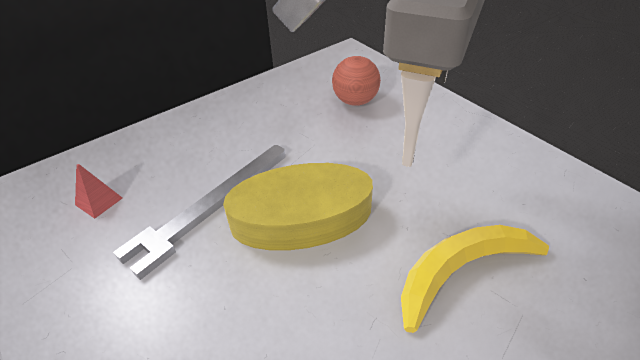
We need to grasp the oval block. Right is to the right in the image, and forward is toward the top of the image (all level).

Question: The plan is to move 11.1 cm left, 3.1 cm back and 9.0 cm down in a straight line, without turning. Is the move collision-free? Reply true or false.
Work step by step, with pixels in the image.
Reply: Path of the gripper's tip: (426, 118) to (290, 226)
Height above the table: 9.8 cm to 0.9 cm
After 12.2 cm, a finger hits the oval block at (336, 163).
Answer: false
